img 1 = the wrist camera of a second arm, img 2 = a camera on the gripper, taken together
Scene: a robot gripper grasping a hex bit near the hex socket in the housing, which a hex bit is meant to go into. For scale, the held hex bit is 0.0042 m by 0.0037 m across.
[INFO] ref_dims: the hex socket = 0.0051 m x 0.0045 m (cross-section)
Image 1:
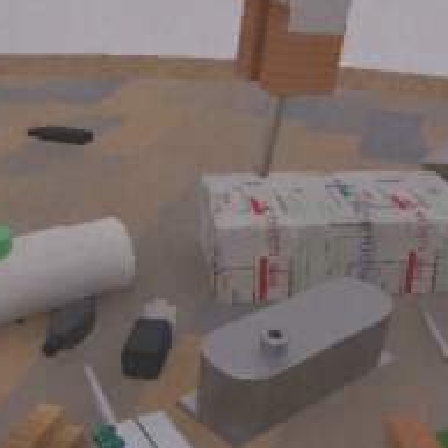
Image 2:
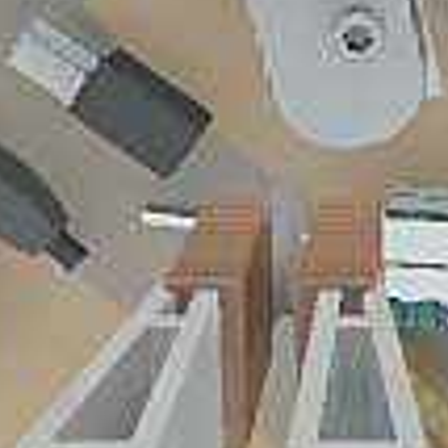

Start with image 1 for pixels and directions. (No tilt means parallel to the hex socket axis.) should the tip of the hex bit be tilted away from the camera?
no
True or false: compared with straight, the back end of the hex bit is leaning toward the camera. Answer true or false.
true
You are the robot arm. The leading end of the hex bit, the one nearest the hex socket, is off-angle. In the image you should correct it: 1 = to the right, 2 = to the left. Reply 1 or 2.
1
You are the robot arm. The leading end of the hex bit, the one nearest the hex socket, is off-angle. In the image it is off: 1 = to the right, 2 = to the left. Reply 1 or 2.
2
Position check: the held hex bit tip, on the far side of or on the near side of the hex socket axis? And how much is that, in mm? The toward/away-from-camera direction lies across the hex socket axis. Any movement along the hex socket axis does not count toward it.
far side, 1.1 mm
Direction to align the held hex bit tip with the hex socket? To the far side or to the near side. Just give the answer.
near side
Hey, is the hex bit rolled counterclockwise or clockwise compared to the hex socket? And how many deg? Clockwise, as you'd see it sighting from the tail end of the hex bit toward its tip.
Unclear from this view: somewhere between 34 deg clockwise and 5 deg counterclockwise. I'd look again from closer, or from another side.
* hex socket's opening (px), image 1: (275, 334)
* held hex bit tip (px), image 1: (261, 174)
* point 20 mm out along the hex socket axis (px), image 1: (284, 278)
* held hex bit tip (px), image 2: (287, 193)
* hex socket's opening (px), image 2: (358, 38)
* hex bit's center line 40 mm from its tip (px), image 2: (288, 326)
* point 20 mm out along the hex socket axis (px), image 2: (351, 70)
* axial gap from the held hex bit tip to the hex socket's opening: 50.9 mm
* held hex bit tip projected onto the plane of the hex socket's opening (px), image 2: (317, 84)
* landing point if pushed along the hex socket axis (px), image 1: (241, 327)
